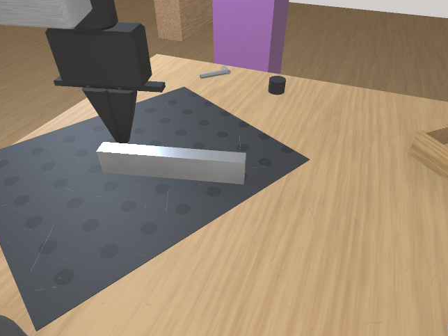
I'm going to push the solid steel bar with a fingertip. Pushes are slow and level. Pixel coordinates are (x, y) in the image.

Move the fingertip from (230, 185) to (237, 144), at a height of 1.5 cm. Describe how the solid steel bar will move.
It slides, and turns counterclockwise by about 35° (seen from above).
